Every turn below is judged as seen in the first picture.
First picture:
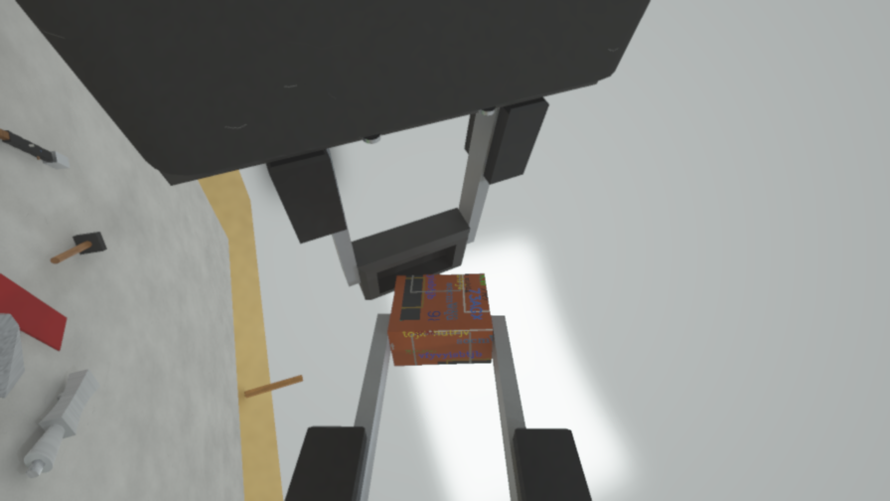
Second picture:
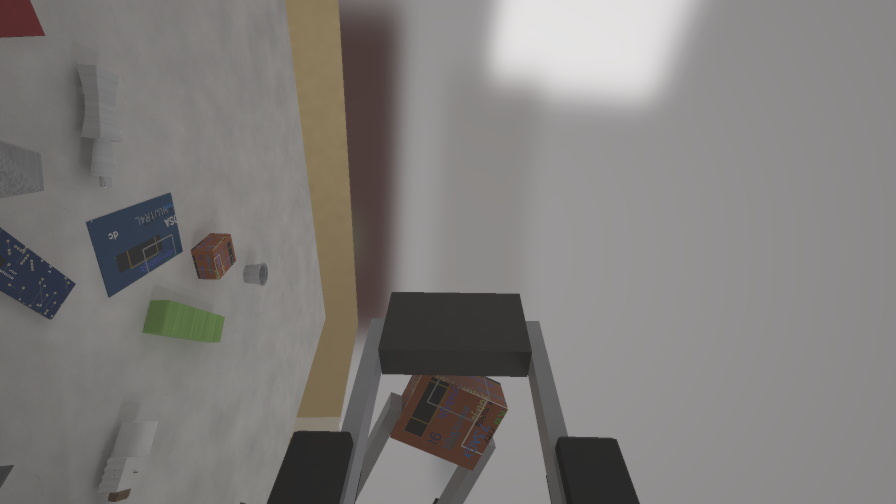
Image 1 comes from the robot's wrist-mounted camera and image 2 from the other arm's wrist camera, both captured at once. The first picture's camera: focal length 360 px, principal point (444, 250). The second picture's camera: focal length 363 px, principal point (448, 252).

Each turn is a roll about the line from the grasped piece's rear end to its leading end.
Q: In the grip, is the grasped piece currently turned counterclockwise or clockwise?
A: Counterclockwise
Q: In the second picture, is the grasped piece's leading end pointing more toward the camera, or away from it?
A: Toward
